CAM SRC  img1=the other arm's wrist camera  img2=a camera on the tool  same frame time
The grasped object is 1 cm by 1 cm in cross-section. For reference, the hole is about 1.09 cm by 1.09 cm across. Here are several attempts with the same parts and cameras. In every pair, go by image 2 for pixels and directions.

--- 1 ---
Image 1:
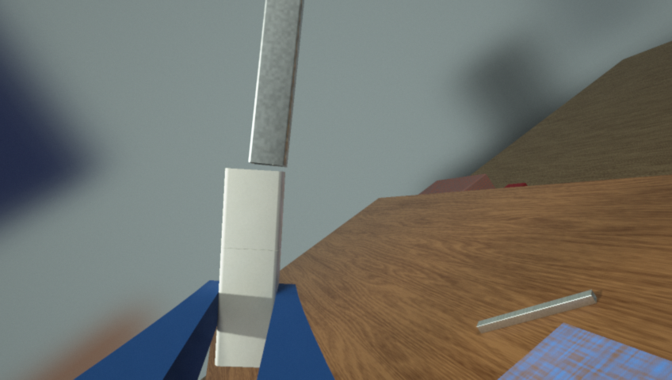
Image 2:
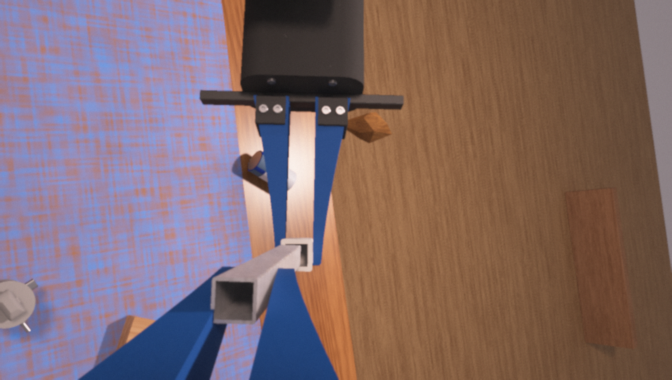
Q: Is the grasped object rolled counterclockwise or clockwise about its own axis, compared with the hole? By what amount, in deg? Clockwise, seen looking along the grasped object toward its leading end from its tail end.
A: Clockwise, 1°
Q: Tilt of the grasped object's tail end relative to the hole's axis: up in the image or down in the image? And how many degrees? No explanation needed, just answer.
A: Down, 2°
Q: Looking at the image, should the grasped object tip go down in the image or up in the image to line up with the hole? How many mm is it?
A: Up, 0.1 mm
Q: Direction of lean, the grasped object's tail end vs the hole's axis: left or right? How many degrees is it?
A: Left, 3°
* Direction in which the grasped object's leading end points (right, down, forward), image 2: [0.00, 0.06, 1.00]

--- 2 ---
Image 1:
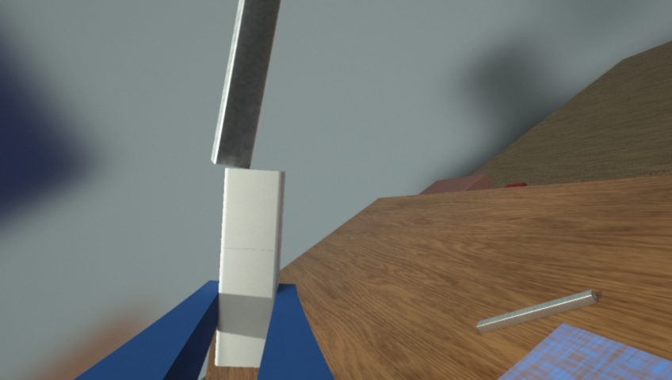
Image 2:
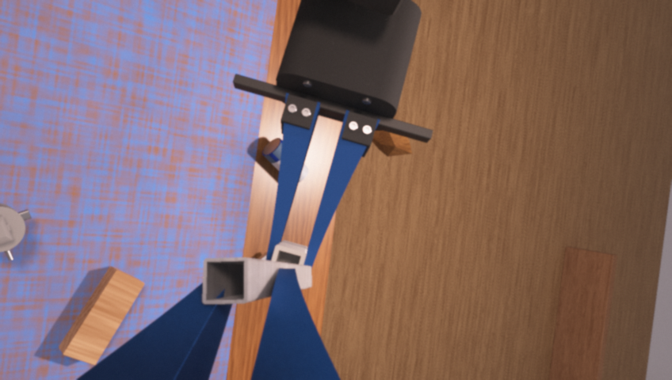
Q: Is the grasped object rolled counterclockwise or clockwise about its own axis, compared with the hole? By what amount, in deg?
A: Counterclockwise, 17°
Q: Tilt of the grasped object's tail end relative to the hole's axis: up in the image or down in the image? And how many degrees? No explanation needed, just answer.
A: Up, 6°
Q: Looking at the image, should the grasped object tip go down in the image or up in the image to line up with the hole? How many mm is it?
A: Up, 5.9 mm
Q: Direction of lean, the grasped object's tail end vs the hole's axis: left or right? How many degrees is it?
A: Left, 6°
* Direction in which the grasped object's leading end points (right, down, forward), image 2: [0.06, 0.17, 0.98]

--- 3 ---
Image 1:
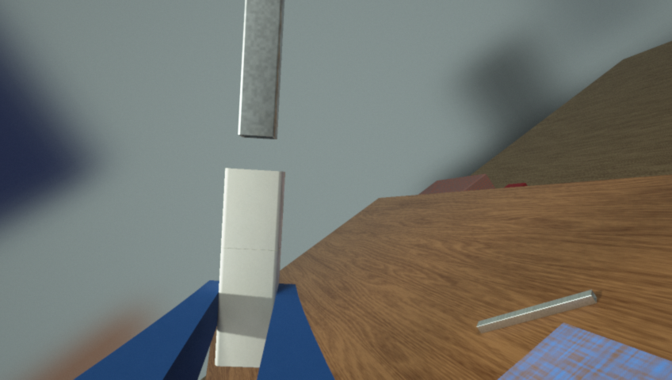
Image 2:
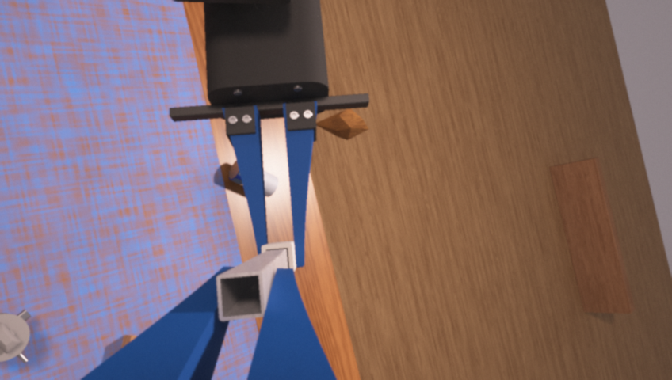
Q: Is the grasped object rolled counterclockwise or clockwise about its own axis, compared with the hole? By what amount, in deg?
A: 0°
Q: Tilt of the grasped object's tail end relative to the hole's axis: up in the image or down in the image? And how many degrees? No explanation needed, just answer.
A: 0°
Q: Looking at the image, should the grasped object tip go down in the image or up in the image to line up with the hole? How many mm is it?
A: Down, 0.2 mm
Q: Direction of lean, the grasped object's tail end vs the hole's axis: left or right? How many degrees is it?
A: 0°
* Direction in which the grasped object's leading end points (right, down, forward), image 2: [-0.06, 0.08, 1.00]

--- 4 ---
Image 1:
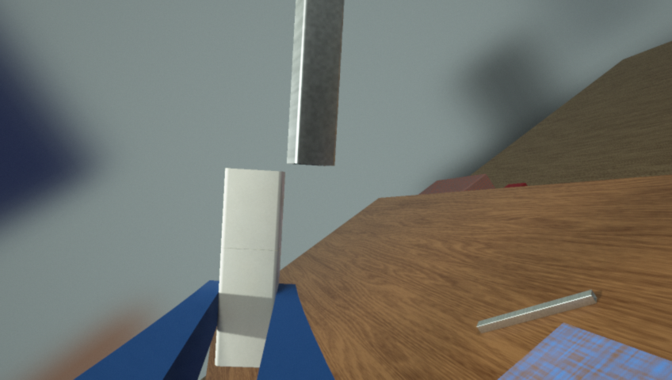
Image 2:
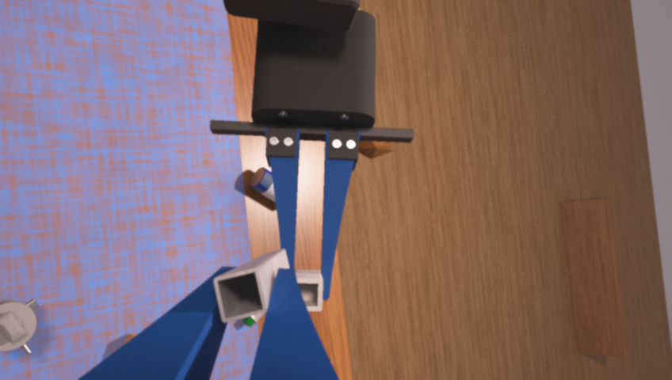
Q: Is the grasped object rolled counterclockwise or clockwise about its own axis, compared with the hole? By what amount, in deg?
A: Counterclockwise, 15°
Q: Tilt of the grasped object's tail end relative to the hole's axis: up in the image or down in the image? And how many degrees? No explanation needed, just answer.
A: 0°
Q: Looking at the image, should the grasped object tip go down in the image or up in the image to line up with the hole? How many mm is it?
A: Down, 16.1 mm
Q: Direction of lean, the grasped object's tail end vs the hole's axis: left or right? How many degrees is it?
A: 0°
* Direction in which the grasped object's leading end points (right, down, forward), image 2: [-0.06, 0.09, 0.99]

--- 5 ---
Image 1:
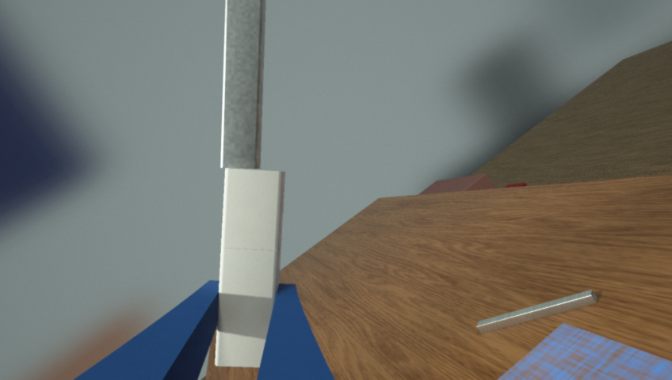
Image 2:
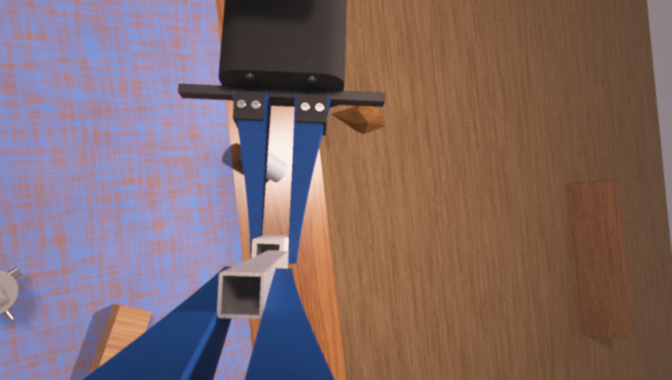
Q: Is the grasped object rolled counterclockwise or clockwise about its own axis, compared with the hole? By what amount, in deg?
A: 0°
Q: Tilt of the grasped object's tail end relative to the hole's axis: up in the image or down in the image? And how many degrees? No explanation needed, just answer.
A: Up, 2°
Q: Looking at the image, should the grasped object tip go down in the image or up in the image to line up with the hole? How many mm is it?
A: Up, 2.8 mm
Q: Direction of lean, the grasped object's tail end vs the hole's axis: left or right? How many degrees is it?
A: Right, 1°
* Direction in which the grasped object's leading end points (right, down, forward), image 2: [-0.06, 0.09, 0.99]

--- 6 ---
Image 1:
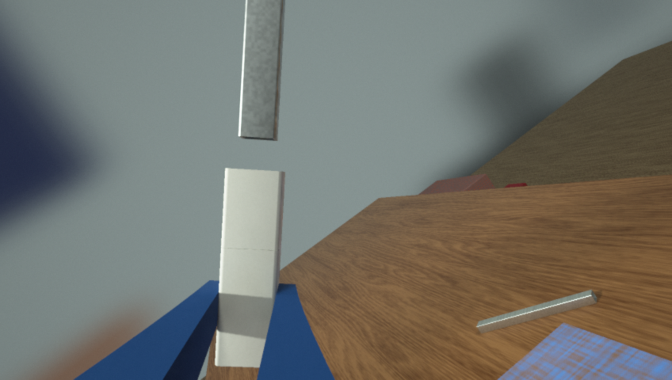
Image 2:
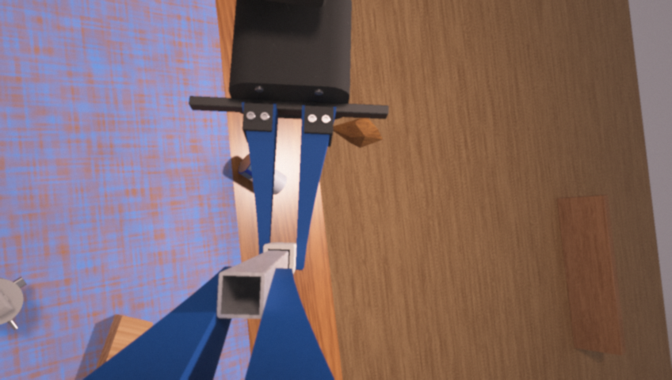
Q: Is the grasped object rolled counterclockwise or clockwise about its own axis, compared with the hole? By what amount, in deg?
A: 0°
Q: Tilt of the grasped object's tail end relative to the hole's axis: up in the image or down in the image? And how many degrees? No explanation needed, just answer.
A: 0°
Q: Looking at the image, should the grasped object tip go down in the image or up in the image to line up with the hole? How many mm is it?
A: 0.0 mm
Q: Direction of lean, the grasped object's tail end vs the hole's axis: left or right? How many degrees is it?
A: 0°
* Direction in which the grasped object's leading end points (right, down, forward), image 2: [-0.06, 0.09, 0.99]
